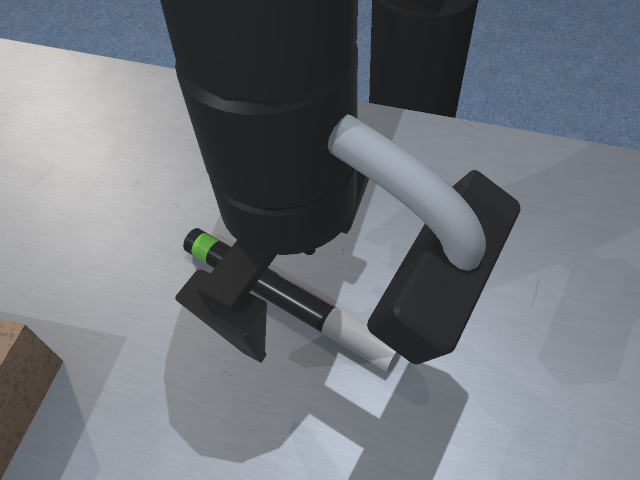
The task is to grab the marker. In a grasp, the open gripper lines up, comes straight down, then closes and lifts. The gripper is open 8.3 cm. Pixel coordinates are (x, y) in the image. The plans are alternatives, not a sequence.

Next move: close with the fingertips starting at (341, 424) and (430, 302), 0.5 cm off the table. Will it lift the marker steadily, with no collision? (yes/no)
yes

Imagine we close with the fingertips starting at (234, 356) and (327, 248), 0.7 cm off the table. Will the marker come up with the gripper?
Yes

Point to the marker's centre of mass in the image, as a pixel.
(286, 294)

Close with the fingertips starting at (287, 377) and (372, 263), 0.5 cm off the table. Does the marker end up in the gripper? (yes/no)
yes

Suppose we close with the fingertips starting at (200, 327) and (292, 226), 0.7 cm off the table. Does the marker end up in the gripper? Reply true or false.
true

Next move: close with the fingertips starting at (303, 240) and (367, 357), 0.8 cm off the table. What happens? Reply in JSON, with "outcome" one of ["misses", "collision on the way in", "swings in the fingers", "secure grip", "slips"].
{"outcome": "collision on the way in"}

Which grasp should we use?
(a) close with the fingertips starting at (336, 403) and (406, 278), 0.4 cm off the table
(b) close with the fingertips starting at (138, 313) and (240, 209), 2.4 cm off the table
(a)

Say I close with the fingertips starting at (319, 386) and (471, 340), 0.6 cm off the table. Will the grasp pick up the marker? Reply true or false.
false

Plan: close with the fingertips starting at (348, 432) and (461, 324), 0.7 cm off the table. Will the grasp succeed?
No.

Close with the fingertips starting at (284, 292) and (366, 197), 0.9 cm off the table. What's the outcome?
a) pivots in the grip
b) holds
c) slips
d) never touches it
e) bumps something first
e

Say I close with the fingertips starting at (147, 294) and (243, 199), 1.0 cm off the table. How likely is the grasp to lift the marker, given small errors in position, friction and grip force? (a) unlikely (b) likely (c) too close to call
c
